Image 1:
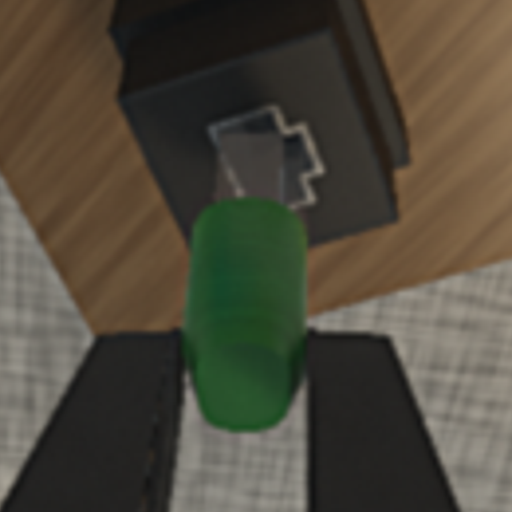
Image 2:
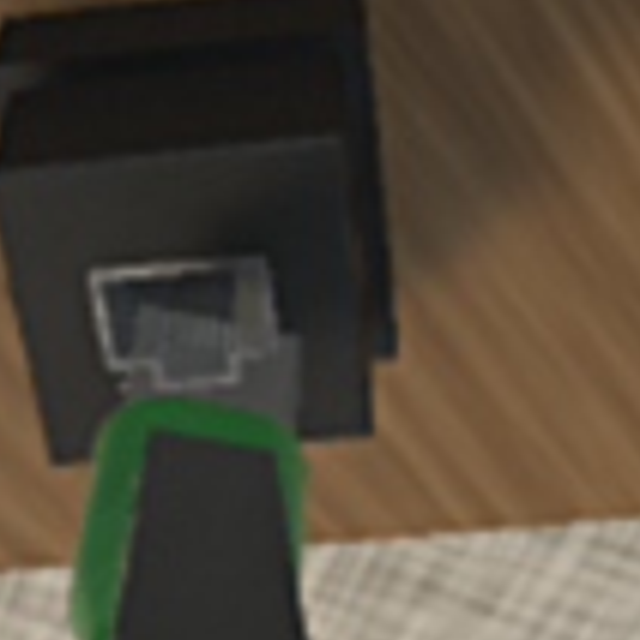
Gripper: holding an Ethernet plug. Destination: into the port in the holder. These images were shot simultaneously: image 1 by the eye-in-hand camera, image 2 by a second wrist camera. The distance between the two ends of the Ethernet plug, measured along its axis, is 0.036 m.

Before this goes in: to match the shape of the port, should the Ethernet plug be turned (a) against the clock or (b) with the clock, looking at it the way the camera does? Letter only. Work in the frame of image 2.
a

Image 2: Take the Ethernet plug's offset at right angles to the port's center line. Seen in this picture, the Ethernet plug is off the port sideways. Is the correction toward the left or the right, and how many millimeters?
Toward the left, 2.4 mm

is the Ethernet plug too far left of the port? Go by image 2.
no

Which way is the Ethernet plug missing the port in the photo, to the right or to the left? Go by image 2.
It's missing it to the right.
